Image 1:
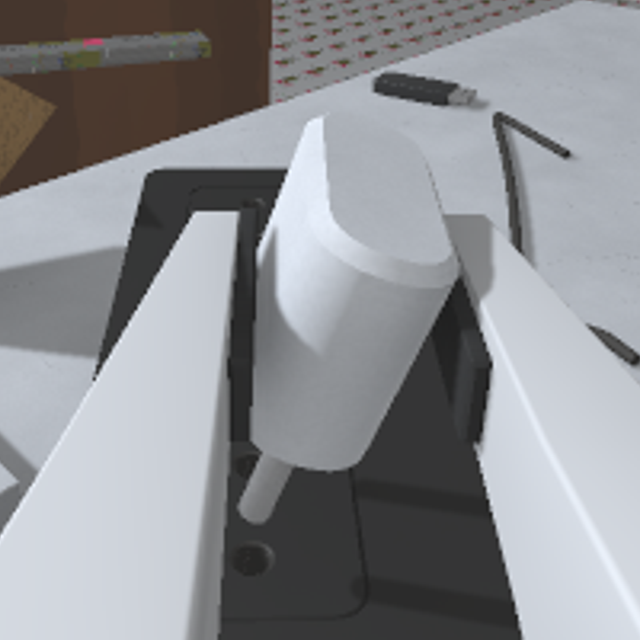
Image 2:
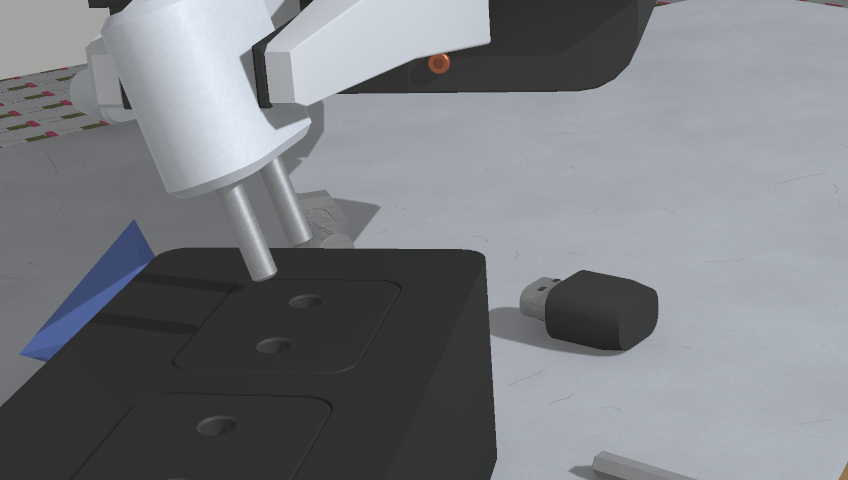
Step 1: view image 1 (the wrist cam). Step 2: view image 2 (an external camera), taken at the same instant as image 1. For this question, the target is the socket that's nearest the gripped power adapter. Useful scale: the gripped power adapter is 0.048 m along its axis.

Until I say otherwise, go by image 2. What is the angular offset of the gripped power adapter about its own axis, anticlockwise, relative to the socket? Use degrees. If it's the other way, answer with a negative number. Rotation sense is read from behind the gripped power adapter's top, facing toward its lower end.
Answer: -1
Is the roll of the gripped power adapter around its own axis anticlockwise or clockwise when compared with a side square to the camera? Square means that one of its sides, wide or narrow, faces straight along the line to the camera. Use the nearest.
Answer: Clockwise
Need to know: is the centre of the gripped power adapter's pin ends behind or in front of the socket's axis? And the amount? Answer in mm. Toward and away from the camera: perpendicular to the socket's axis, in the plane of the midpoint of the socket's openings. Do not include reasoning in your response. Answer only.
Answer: Behind, 1.7 mm
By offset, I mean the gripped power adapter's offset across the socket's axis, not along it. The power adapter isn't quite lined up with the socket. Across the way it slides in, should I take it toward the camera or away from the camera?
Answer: toward
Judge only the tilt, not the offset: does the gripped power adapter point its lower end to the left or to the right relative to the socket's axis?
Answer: Right
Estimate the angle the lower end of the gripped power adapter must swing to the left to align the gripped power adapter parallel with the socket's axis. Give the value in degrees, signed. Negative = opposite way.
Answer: 16
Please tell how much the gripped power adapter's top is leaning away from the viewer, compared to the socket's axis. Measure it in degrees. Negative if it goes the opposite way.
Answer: 10
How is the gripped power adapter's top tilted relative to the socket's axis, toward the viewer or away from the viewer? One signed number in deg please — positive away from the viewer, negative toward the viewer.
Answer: 10
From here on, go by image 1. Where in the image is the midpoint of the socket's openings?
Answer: (251, 508)
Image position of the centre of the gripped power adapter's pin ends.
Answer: (255, 460)
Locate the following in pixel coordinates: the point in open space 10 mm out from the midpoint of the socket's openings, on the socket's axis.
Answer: (251, 457)
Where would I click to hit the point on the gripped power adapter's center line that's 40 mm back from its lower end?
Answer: (356, 234)
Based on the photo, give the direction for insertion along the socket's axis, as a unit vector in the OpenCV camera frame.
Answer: [-0.02, 0.89, 0.46]
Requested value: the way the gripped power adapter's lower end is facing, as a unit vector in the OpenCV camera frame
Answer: [-0.33, 0.82, 0.48]
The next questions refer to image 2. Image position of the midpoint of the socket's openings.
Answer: (291, 322)
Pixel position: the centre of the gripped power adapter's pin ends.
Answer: (284, 260)
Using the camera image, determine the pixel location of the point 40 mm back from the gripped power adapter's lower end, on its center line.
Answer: (194, 38)
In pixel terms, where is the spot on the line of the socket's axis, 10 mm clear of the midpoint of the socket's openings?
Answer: (285, 268)
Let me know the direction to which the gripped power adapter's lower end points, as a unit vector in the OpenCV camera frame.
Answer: [0.35, 0.91, 0.20]
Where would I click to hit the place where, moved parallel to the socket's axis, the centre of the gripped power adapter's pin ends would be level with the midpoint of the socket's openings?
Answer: (291, 318)
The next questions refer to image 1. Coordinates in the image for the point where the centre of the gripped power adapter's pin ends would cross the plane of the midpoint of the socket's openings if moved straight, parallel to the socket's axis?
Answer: (255, 516)
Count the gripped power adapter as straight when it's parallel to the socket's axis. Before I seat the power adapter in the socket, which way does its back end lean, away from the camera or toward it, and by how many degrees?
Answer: Toward the camera, by 4 degrees.
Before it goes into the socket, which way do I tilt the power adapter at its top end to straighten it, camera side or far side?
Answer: Far side
